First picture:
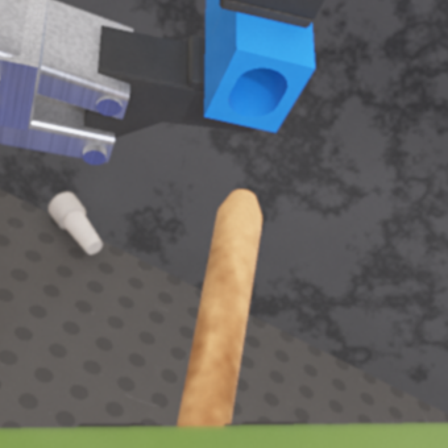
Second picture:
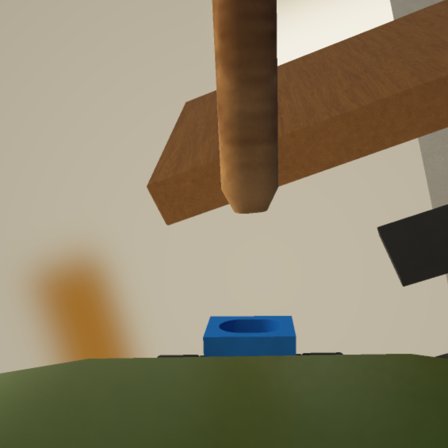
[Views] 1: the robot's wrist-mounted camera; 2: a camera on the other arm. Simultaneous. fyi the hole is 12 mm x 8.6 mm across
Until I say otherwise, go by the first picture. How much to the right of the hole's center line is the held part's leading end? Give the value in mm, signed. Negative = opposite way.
-2.7
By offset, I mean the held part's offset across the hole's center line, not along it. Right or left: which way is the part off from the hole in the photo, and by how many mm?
Left, 2.7 mm
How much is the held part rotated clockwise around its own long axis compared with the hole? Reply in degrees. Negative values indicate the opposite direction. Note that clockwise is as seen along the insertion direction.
-17
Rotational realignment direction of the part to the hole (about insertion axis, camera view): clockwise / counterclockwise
clockwise
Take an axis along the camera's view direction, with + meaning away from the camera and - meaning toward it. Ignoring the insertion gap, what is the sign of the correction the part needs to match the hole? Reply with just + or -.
+
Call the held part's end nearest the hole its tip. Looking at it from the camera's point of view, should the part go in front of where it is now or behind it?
behind
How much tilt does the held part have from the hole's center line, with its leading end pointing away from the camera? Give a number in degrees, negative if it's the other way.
4
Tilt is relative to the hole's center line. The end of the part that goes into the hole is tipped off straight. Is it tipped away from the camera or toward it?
away
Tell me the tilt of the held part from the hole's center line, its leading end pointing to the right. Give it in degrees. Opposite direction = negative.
8
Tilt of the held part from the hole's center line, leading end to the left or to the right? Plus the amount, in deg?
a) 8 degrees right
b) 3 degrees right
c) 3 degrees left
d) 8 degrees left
a
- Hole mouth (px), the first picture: [257, 93]
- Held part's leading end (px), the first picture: [242, 202]
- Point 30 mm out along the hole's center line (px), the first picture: [261, 248]
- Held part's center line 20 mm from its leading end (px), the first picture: [223, 313]
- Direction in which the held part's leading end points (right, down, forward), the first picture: [0.15, -0.84, 0.52]
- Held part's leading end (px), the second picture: [250, 210]
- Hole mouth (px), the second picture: [250, 325]
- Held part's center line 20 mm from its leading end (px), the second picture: [247, 90]
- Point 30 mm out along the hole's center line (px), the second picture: [248, 165]
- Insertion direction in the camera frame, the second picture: [0.01, 0.98, 0.20]
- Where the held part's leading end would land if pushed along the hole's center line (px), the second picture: [252, 330]
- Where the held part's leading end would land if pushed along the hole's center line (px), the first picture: [241, 91]
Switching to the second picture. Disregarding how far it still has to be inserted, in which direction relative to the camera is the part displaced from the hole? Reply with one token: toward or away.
toward
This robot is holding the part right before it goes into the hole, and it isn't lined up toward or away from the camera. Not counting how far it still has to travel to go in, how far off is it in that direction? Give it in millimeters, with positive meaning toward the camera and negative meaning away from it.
+2.7 mm
